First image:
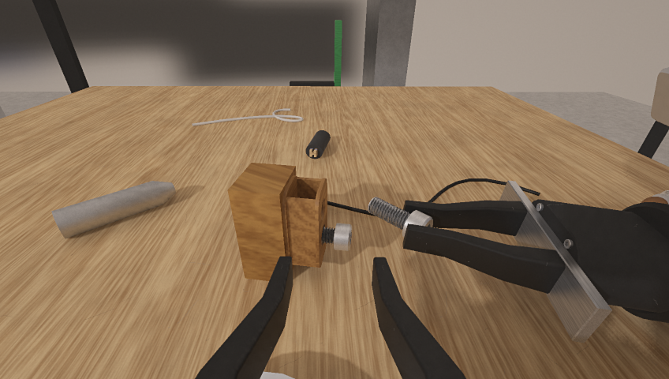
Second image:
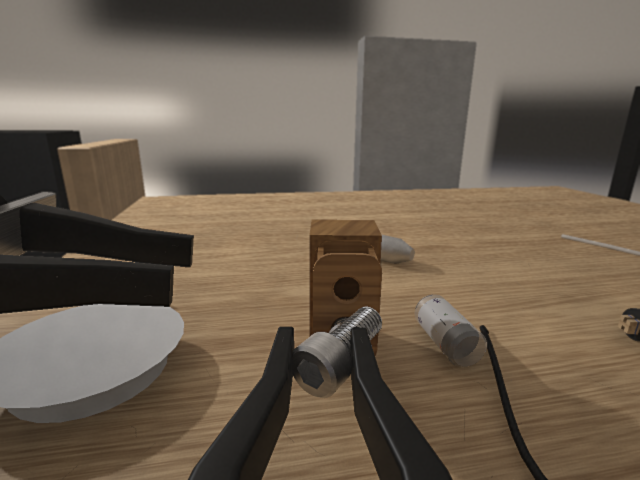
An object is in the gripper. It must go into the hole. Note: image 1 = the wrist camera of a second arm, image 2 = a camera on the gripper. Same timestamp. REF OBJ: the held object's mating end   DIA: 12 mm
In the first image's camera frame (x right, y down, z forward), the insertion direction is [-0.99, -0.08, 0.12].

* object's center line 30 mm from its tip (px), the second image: [327, 358]
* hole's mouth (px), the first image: [323, 209]
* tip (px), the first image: [372, 204]
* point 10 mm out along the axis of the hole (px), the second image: [348, 299]
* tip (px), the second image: [369, 319]

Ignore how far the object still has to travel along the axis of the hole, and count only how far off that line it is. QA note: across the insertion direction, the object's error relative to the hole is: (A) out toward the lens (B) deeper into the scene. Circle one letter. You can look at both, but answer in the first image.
B
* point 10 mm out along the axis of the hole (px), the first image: [338, 210]
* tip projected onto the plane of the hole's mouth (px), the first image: [325, 200]
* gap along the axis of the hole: 32 mm

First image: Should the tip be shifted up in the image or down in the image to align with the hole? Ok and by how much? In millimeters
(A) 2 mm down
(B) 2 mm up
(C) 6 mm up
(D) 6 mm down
D
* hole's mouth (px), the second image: [346, 289]

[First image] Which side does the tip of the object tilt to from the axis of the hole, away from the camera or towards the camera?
away
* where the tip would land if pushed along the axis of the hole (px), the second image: [362, 285]

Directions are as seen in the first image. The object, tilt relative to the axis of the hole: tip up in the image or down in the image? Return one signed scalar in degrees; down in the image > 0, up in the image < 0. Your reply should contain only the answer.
-20
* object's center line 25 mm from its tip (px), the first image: [404, 220]
